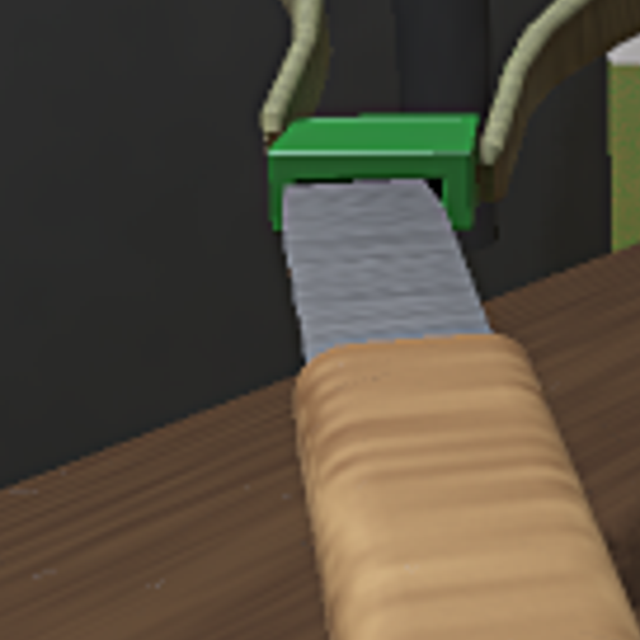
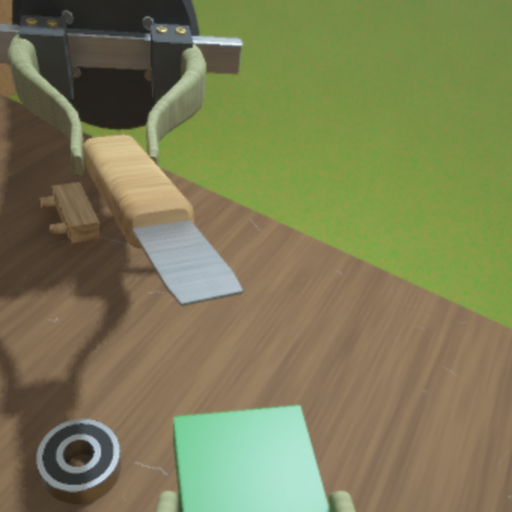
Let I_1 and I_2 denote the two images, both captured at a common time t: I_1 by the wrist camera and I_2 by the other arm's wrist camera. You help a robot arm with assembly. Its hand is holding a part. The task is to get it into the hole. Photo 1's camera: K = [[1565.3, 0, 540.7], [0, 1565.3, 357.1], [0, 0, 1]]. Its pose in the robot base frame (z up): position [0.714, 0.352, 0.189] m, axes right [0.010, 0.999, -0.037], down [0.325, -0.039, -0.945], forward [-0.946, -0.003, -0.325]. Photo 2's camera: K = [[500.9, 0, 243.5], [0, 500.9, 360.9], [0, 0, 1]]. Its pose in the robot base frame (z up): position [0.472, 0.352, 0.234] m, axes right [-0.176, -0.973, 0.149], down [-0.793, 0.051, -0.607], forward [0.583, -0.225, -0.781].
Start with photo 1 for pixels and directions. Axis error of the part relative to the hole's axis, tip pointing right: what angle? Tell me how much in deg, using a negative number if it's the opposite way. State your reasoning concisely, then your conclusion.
Tip at (354, 185)
50 mm back along its center line: (431, 461)
If it were straight, that would be at (285, 316)
The difference has a component of 136.9 px right
At about 12.84 px/mm, that's 136.9 / 12.84 = 10.7 mm
Its tail end leans asin(10.7 / 50) = 12° that way, so its tip points left
Answer: -12
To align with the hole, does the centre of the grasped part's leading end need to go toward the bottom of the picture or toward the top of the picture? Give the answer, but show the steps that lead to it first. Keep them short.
Tip at (354, 185), hole at (370, 191)
Gap along the axis ≈ 28.4 mm
Pushed straight in, it lands at (378, 139)
Its miss has a component of 52.2 px toward the top of the picture
Scale that way ≈ 7.98 px/mm
Offset = 52.2 / 7.98 = 6.5 mm
Answer: down
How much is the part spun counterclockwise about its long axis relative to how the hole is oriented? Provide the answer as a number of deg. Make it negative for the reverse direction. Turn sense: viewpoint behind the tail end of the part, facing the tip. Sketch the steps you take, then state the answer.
Across its tip, its midline runs from (284, 189) to (422, 181)
Matched to the hole, that would run from (284, 190) to (422, 180)
So it's rolled about 1° clockwise
Answer: -1
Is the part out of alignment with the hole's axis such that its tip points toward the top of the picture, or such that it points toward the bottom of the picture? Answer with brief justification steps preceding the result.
Tip at (354, 185)
50 mm back along its center line: (431, 461)
If it were straight, that would be at (285, 316)
The difference has a component of 157.1 px toward the bottom of the picture
At about 12.15 px/mm, that's 157.1 / 12.15 = 12.9 mm
Its tail end leans asin(12.9 / 50) = 15° that way, so its tip points toward the top of the picture
Answer: up
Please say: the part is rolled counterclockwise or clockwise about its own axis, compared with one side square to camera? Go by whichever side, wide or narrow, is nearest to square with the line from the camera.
clockwise
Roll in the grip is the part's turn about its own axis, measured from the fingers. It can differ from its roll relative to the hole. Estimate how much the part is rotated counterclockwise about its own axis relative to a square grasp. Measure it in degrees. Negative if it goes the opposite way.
-3
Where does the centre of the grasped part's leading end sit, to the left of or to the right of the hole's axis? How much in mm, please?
1.1 mm right
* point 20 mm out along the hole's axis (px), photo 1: (354, 228)
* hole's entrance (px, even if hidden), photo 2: (235, 422)
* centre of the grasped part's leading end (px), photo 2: (212, 298)
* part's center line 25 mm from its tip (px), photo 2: (178, 249)
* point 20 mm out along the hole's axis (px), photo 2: (220, 345)
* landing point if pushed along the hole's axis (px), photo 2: (233, 406)
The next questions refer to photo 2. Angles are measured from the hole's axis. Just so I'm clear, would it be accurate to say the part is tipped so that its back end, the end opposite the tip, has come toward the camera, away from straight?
No
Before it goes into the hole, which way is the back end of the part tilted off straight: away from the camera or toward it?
The back end is tilted 13° away from the camera.
